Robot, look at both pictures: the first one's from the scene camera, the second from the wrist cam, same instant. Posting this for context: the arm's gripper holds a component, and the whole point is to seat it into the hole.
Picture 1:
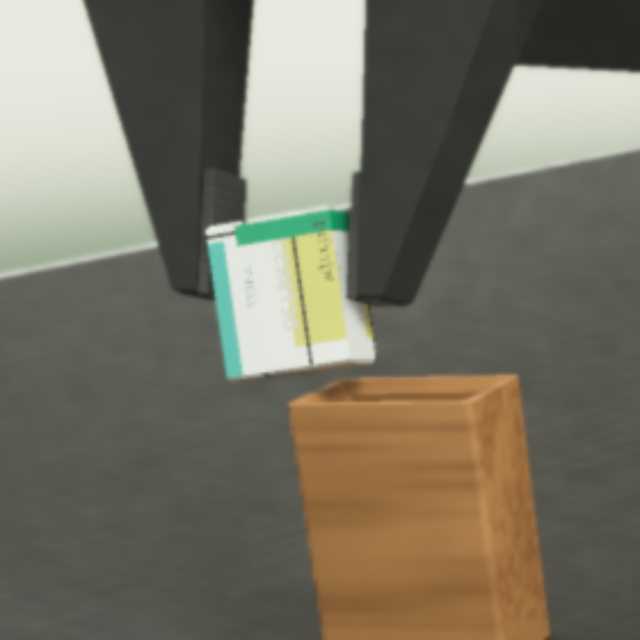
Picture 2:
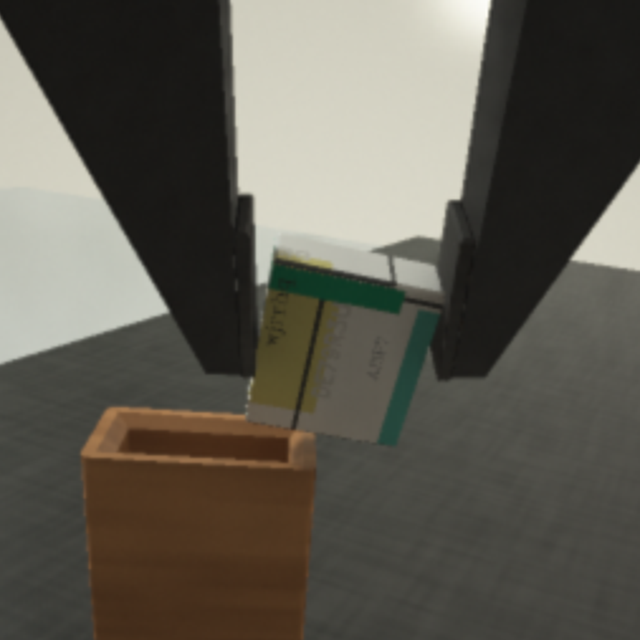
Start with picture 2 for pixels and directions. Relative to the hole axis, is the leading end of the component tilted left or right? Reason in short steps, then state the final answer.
Leading end at (321,419)
20 mm back along its center line: (350,301)
If it were straight, that would be at (331,287)
The difference has a component of 16.9 px right
At about 7.13 px/mm, that's 16.9 / 7.13 = 2.4 mm
Its upper end leans asin(2.4 / 20) = 7° that way, so its leading end points left
Answer: Left
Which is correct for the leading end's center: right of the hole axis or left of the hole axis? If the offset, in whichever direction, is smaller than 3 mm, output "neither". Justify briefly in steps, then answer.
Leading end at (321,419), hole at (206,436)
Gap along the axis ≈ 3.6 mm
Pushed straight in, it lands at (319,440)
Its miss has a component of 113.1 px right
Scale that way ≈ 6.52 px/mm
Offset = 113.1 / 6.52 = 17.3 mm
Answer: Right
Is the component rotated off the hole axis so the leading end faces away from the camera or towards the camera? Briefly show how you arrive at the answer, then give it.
If it were straight, the component would be seen about 69° from end-on
It's seen about 56° from end-on
Its upper end leans 69 - 56 = 13° towards the camera, so its leading end points away from the camera
Answer: Away
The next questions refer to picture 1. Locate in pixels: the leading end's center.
(303,372)
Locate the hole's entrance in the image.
(403,390)
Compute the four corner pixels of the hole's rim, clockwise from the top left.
(316,399), (350,382), (490,380), (459,397)
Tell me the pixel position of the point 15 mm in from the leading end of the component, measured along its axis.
(290,282)
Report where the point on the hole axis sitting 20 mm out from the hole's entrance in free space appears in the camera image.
(387,270)
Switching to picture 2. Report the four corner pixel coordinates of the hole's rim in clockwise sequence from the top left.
(128,416), (290,426), (290,457), (112,447)
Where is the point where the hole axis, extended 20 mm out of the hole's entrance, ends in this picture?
(207,305)
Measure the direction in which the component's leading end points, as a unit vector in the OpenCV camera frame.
[-0.22, 0.74, 0.63]
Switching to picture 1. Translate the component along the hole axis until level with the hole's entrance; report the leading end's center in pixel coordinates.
(306,393)
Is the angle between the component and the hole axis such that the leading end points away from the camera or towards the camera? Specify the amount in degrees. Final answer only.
15 degrees towards
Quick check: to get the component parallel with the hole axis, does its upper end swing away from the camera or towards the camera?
Towards
